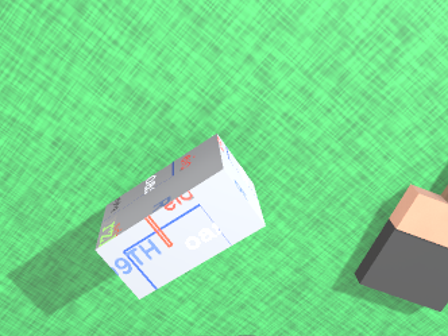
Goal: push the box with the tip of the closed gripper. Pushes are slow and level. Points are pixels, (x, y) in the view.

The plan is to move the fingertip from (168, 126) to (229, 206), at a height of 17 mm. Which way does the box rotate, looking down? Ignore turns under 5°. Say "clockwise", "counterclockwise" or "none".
clockwise
